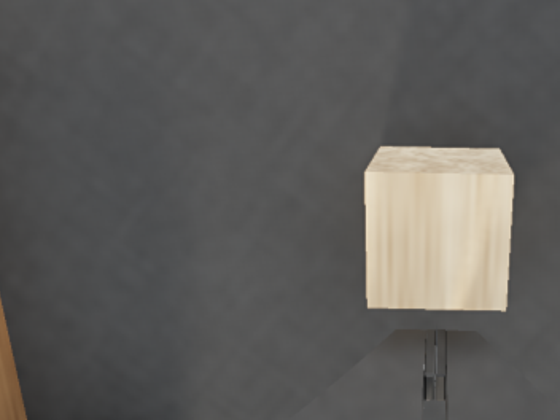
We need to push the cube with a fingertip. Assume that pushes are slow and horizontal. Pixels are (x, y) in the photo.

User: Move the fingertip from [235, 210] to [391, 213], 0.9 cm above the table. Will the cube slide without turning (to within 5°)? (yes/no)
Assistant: yes
